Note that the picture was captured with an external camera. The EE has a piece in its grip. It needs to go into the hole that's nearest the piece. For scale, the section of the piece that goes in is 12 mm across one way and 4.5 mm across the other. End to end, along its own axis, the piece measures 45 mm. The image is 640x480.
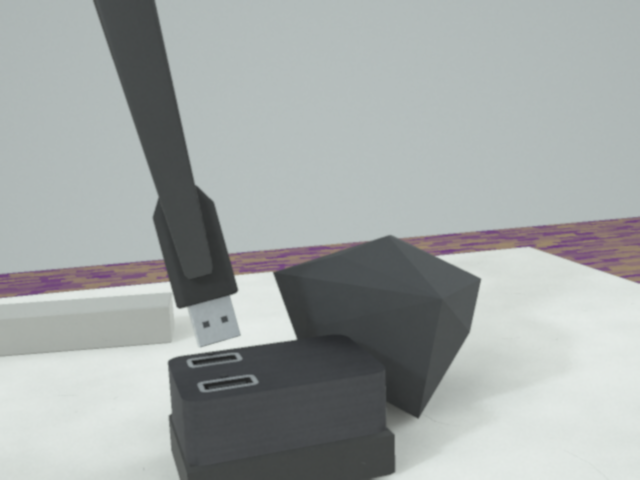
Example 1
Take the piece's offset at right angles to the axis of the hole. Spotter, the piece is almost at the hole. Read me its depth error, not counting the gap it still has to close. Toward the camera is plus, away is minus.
-3.7 mm

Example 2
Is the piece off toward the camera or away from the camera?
away from the camera

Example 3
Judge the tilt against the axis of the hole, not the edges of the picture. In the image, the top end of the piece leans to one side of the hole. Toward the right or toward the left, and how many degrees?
Toward the left, 11°

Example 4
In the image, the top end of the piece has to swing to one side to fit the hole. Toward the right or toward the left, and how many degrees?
Toward the right, 11°

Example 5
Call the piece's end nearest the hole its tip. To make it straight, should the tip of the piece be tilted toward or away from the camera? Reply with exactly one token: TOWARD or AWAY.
AWAY

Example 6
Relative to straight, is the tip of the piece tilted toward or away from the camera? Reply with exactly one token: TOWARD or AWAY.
TOWARD

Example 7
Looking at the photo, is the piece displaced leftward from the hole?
No
